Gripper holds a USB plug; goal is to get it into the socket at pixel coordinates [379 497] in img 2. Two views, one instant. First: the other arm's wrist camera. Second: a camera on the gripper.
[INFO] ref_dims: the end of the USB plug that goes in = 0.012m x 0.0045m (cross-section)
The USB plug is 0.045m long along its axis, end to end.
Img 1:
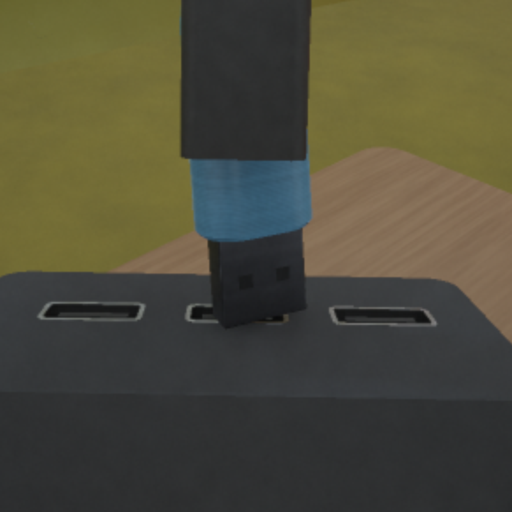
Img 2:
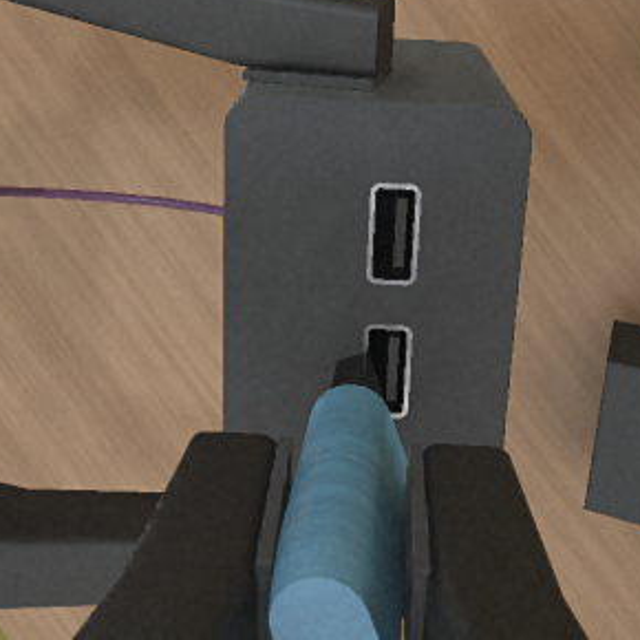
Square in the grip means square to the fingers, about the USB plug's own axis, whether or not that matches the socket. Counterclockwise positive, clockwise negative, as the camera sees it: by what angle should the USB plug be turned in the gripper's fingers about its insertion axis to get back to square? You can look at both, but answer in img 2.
-22°

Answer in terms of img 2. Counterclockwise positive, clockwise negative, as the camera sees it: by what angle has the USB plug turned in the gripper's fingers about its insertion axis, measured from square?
22°

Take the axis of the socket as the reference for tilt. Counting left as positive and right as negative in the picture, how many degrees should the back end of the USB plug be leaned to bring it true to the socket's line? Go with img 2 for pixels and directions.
-3°

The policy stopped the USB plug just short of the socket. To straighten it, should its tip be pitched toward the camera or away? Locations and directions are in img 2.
Its tip should be pitched toward the camera.

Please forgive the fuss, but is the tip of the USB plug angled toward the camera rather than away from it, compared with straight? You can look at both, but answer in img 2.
No

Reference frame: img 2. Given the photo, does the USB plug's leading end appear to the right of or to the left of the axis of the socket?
left

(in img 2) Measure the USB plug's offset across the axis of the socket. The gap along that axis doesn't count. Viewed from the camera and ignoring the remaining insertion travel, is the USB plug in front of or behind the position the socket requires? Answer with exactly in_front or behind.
in_front

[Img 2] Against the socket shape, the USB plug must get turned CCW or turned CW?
CW

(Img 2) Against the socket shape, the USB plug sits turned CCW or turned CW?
CCW
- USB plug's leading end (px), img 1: (260, 313)
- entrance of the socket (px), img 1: (381, 316)
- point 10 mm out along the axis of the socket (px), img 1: (383, 244)
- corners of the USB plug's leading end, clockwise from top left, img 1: (212, 316), (292, 297), (307, 309), (224, 330)
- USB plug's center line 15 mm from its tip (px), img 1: (253, 204)
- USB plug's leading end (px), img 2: (366, 395)
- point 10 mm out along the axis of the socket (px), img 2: (378, 549)
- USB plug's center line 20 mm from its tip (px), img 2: (354, 481)
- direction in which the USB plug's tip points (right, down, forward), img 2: [0.08, -0.16, 0.98]
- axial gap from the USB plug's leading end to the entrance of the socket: 1.1 mm
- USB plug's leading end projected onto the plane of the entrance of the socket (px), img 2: (366, 391)
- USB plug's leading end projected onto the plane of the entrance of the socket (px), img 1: (260, 321)

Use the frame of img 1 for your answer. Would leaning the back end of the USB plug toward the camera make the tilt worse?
Yes

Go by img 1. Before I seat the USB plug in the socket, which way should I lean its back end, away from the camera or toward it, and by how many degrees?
Away from the camera, by 4 degrees.

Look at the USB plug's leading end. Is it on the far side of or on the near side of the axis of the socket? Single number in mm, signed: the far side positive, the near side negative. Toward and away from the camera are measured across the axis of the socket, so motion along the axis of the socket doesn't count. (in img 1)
-4.7

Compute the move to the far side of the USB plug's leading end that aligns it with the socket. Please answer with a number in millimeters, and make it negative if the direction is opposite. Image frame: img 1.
4.7
